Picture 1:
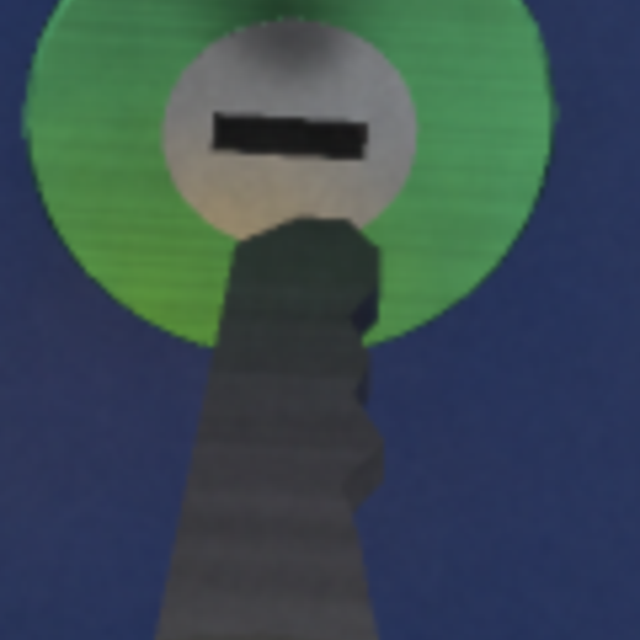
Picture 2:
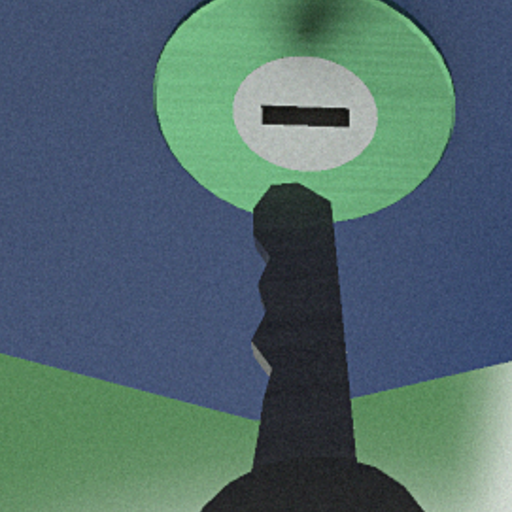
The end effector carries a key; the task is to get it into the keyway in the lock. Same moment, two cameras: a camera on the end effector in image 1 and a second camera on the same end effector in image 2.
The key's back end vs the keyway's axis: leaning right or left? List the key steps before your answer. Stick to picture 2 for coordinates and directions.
Tip at (285, 191)
30 mm back along its center line: (302, 454)
If it were straight, that would be at (264, 455)
The difference has a component of 38.1 px right
At about 13.1 px/mm, that's 38.1 / 13.1 = 2.9 mm
Its back end leans asin(2.9 / 30) = 6° that way, so its tip points left
Final answer: right
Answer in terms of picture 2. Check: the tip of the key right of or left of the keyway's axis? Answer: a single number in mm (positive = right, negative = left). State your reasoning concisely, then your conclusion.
Tip at (285, 191), keyway at (305, 116)
Gap along the axis ≈ 11.1 mm
Pushed straight in, it lands at (291, 115)
Its miss has a component of 13.5 px left
Scale that way ≈ 10.21 px/mm
Offset = 13.5 / 10.21 = 1.3 mm
Final answer: -1.3
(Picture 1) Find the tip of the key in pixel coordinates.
(322, 235)
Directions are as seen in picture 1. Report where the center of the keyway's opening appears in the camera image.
(289, 136)
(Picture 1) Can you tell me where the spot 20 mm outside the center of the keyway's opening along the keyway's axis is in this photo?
(301, 329)
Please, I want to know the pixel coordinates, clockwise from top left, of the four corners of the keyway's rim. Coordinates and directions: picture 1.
(214, 112), (368, 122), (364, 160), (211, 151)
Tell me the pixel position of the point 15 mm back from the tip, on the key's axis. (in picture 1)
(302, 404)
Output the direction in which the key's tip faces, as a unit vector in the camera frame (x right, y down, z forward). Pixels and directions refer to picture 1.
[0.11, -0.39, 0.91]
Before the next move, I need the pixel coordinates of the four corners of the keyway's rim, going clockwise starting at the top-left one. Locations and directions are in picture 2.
(261, 104), (349, 107), (349, 127), (262, 124)
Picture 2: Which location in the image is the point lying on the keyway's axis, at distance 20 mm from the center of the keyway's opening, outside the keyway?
(295, 260)
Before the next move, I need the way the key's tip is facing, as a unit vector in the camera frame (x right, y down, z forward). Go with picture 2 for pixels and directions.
[-0.12, -0.76, 0.64]
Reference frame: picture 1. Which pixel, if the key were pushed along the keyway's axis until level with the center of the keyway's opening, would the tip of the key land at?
(313, 137)
